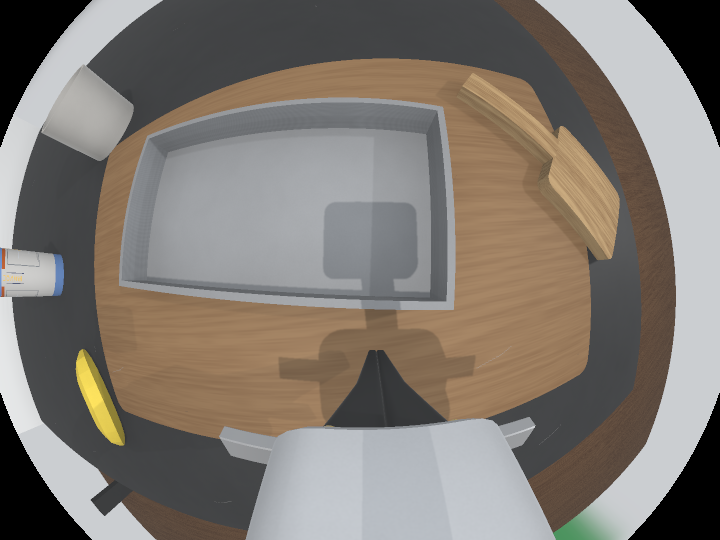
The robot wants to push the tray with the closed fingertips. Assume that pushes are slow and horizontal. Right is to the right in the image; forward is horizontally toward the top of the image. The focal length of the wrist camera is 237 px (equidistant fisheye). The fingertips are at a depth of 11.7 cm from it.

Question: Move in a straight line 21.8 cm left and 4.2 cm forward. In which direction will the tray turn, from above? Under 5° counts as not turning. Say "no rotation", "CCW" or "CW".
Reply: no rotation

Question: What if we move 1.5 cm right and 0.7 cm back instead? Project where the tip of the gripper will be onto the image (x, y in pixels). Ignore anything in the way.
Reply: (403, 369)

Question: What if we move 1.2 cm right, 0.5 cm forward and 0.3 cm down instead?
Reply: (398, 348)

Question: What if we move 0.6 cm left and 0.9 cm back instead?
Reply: (364, 374)
